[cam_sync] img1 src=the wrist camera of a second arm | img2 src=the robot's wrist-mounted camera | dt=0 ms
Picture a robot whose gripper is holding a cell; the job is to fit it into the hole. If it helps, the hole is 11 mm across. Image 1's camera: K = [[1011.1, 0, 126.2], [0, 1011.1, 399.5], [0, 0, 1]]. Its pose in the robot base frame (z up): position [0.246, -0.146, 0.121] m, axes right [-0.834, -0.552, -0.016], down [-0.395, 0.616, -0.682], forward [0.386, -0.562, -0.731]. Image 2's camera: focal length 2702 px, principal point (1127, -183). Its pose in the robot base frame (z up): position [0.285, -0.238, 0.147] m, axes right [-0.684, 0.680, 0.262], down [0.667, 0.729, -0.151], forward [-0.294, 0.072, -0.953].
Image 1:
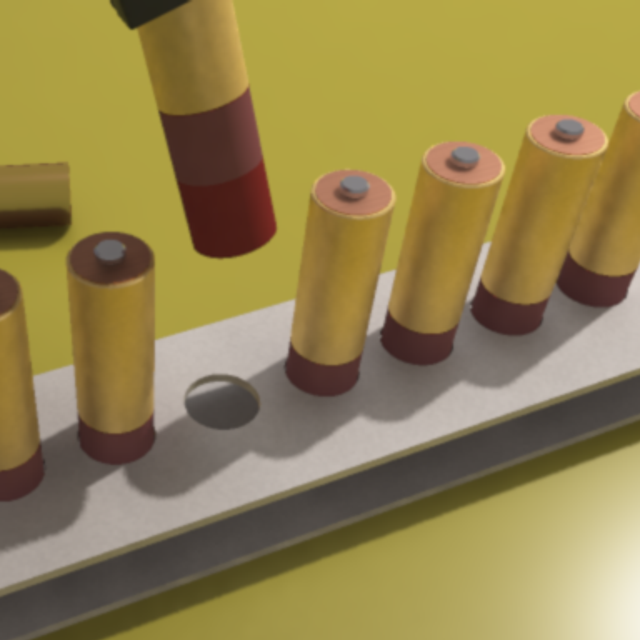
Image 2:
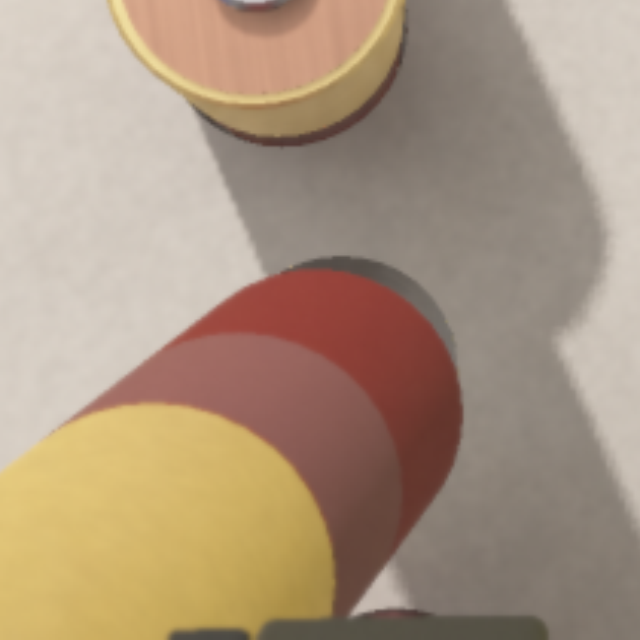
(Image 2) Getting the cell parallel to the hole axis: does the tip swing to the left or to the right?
left
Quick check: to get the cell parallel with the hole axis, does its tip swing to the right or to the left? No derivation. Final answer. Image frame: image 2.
left
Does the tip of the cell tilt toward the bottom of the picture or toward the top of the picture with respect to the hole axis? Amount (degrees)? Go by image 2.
up, 12°
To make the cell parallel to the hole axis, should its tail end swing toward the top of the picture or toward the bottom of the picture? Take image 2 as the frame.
up
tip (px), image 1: (235, 238)
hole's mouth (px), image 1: (222, 401)
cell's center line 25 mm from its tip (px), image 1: (189, 38)
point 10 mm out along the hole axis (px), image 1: (225, 351)
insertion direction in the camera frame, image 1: [0.02, 0.68, 0.73]
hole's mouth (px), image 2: (336, 375)
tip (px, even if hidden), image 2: (319, 410)
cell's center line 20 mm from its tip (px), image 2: (138, 596)
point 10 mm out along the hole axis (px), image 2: (332, 386)
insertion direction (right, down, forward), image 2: [-0.26, 0.15, 0.95]
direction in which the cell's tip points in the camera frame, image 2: [-0.04, -0.05, 1.00]
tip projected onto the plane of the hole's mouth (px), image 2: (333, 373)
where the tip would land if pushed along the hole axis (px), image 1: (222, 400)
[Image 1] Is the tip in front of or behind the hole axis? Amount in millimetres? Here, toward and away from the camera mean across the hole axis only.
behind, 0.2 mm
